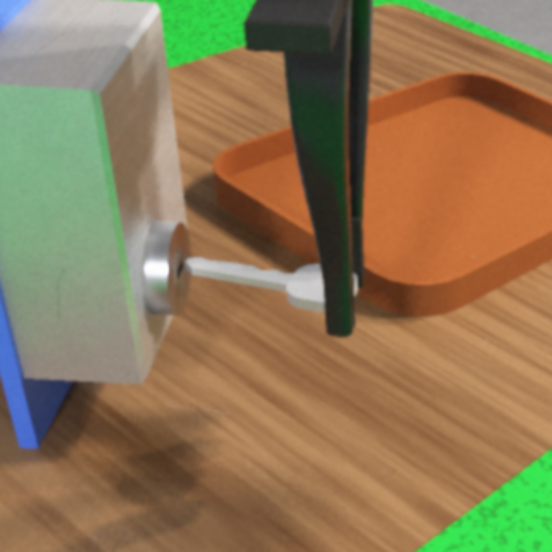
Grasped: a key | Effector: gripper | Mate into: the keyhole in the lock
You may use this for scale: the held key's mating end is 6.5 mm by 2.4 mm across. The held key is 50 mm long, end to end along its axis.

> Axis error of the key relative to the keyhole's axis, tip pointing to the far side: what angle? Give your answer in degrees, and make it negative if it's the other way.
11
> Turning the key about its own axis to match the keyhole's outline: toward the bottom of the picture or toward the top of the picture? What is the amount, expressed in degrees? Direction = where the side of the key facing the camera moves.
Unclear from this view: probably between 18 degrees up and 16 degrees down. A closer look or another angle would help.
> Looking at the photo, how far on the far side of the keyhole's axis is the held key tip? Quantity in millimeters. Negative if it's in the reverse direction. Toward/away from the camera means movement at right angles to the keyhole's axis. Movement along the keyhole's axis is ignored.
-1.2
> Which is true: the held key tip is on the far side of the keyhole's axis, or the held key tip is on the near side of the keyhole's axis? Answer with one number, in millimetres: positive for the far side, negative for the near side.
-1.2
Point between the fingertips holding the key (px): [346, 305]
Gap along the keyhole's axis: 2.4 mm
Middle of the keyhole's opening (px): [179, 269]
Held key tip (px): [187, 263]
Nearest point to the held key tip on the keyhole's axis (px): [188, 269]
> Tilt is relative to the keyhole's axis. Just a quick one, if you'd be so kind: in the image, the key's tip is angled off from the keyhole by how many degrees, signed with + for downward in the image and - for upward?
-7°
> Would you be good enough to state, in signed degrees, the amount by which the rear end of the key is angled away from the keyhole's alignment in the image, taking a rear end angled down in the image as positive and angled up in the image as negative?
+7°
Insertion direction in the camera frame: [-1.00, -0.05, -0.04]
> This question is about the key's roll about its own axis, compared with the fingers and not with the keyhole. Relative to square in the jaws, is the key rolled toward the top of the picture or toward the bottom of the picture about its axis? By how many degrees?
Hard to tell from this view: probably between 10 degrees up and 23 degrees down. A closer look or another angle would help.
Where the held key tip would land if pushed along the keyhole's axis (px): [178, 263]
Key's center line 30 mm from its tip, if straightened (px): [291, 269]
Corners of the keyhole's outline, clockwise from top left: [182, 259], [183, 266], [177, 279], [176, 271]
